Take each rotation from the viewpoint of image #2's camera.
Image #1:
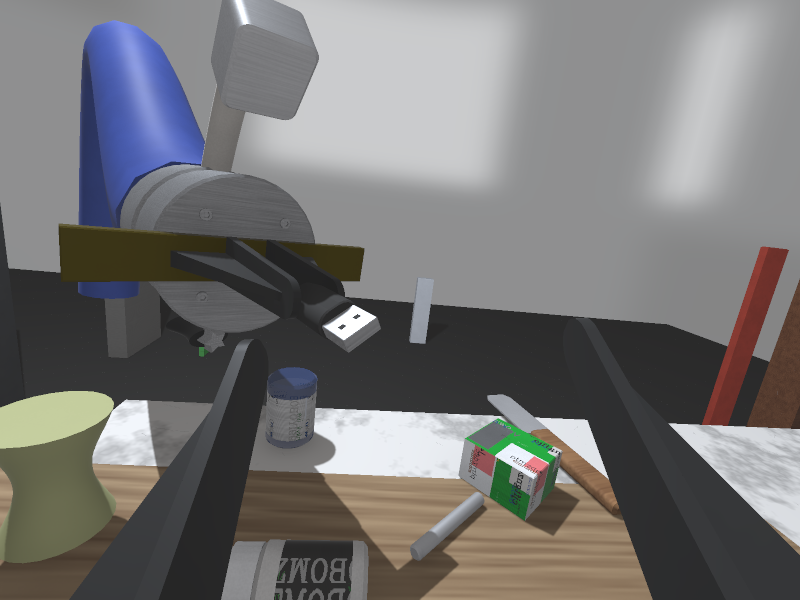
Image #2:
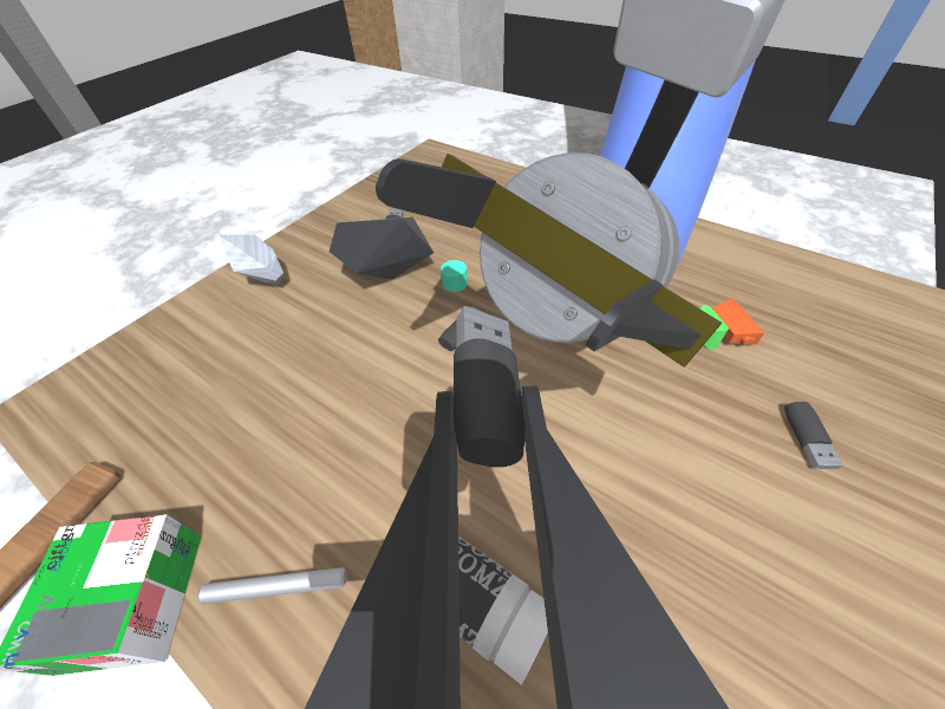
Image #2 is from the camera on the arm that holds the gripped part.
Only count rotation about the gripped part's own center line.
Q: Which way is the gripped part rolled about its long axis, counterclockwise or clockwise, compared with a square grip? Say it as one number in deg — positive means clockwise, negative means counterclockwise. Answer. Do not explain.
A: 31

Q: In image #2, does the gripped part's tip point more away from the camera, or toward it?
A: Away

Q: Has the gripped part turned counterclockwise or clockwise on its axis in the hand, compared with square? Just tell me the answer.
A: Clockwise
